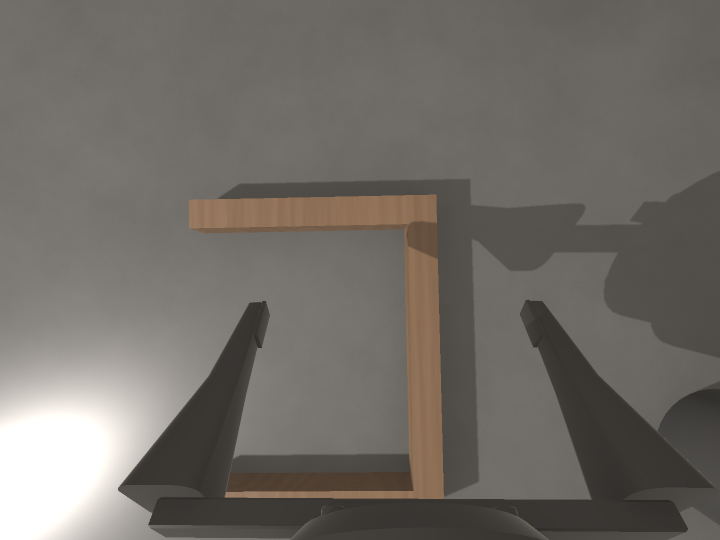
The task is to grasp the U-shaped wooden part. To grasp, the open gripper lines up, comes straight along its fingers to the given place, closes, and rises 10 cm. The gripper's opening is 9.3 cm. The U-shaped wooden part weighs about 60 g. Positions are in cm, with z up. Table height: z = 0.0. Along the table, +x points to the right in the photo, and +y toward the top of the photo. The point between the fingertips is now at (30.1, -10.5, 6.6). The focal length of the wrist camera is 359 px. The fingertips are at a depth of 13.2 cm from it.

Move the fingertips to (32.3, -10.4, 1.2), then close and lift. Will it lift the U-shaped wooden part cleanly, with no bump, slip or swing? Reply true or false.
true
